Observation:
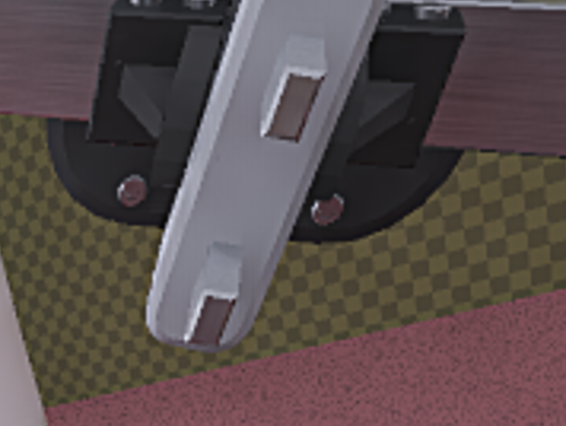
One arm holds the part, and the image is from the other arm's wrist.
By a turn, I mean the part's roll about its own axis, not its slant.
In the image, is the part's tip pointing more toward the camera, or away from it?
Toward
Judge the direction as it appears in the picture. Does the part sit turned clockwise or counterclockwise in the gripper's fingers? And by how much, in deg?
Clockwise, 5.2°
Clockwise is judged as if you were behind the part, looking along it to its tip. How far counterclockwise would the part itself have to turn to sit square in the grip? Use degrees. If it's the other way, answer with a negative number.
-5.2
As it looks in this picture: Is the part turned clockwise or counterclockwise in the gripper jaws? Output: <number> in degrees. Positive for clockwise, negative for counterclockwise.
5.2
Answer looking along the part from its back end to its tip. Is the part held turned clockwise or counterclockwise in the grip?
Counterclockwise
